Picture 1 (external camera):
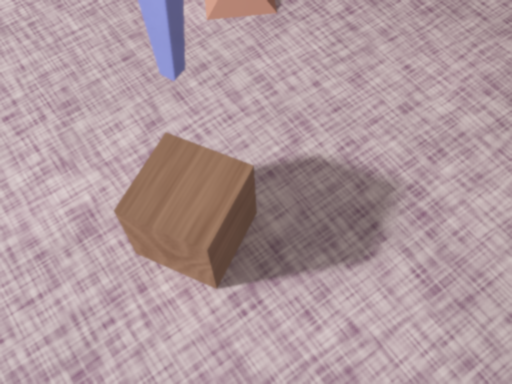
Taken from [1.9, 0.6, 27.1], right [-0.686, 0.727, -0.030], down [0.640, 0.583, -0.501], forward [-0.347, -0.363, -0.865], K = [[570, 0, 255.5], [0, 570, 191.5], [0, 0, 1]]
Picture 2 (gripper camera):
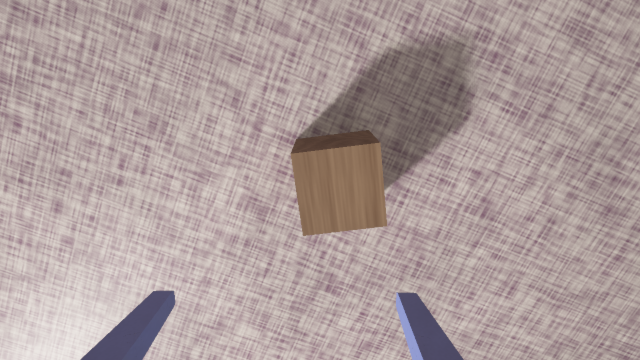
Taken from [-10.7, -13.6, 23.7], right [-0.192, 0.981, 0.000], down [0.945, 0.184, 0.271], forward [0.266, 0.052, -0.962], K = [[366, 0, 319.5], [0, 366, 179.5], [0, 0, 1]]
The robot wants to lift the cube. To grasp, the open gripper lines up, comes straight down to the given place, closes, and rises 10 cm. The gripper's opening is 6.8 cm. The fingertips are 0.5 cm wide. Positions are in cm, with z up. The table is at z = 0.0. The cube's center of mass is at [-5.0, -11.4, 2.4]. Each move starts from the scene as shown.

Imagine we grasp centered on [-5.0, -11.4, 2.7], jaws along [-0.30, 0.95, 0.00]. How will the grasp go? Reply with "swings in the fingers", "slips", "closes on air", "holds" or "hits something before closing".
holds

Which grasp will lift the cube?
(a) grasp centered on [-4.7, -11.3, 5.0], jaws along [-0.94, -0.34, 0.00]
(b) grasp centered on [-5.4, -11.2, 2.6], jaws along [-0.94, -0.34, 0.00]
(b)

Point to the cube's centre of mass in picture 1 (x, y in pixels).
[191, 211]

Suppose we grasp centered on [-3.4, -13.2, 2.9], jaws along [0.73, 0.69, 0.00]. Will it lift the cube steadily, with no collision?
No.

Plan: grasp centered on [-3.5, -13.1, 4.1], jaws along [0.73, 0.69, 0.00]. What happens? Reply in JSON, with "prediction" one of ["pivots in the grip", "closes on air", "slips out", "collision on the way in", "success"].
{"prediction": "slips out"}
